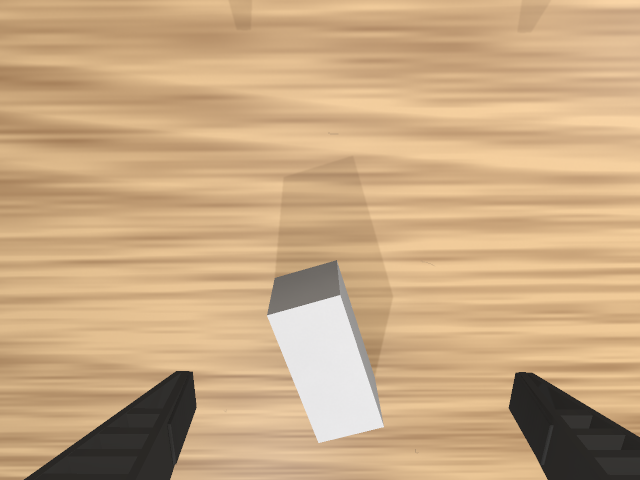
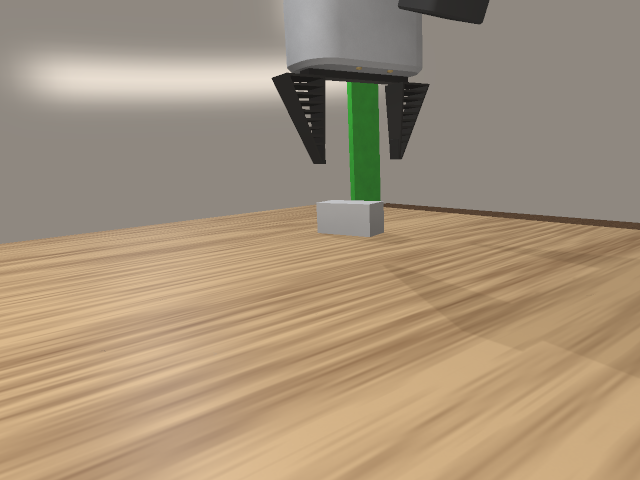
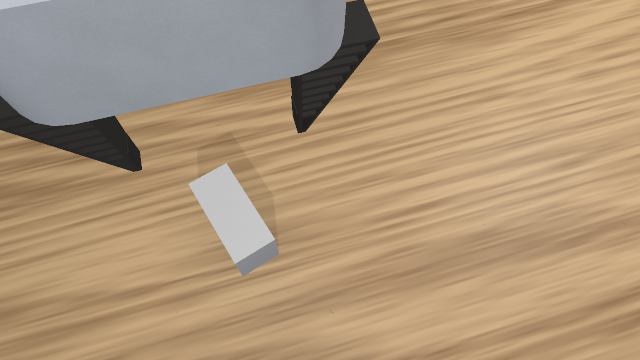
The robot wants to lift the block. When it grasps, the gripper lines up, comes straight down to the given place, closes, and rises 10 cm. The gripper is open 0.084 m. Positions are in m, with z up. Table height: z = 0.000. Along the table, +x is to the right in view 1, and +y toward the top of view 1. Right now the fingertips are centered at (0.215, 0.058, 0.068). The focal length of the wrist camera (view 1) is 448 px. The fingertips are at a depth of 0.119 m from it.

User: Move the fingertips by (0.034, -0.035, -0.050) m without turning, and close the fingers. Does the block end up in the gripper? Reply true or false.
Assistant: false

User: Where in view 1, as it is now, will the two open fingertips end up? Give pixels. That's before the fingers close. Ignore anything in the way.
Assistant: (321, 378) and (532, 378)

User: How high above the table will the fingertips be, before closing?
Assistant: 0.018 m

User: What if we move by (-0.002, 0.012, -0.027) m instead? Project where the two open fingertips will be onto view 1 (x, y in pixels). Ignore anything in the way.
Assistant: (206, 299) and (475, 301)

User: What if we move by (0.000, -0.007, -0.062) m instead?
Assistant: (236, 300) and (446, 301)
